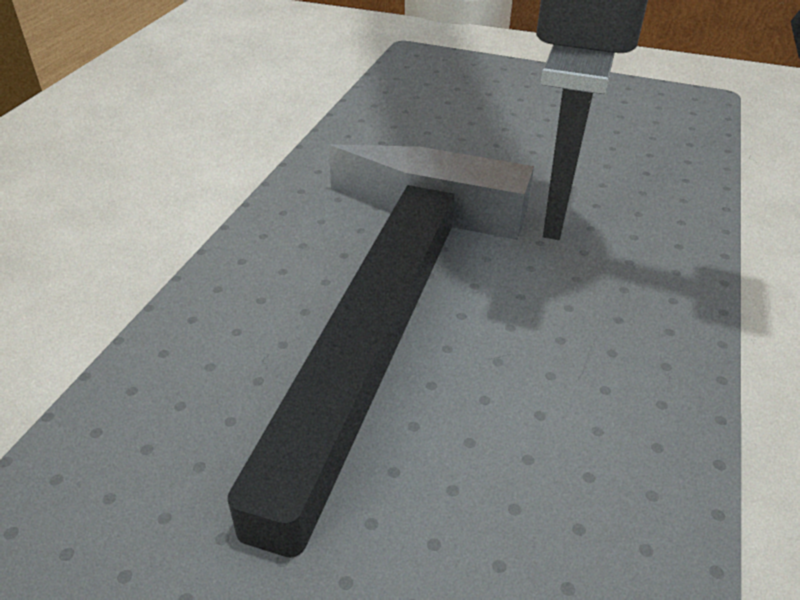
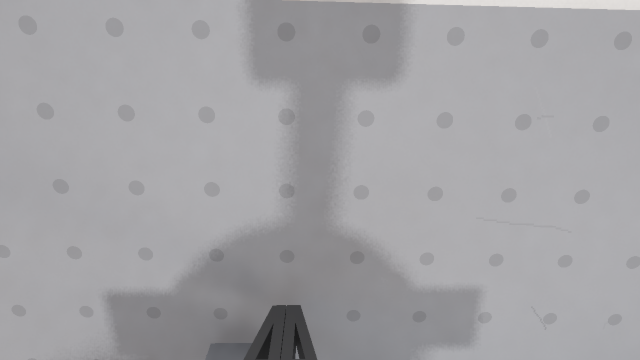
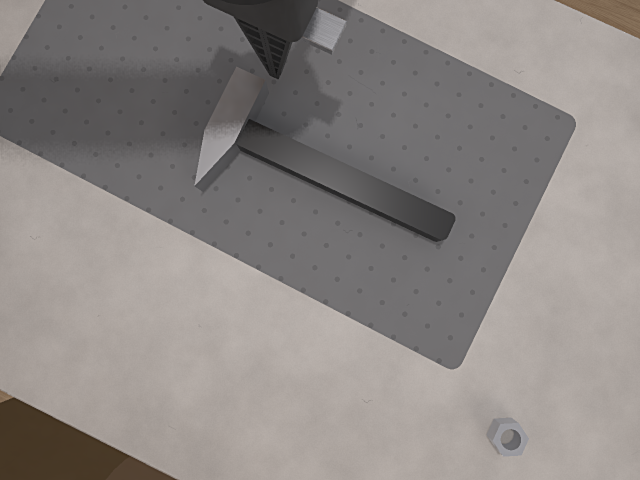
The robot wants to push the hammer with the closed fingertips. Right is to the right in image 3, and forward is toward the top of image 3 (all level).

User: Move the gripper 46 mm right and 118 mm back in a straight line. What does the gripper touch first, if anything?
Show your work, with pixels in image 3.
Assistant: Path of the gripper's tip: (276, 73) to (328, 207)
Height above the table: 7 mm to 7 mm
After 67 mm, a finger hits the hammer at (304, 144).
Answer: The hammer
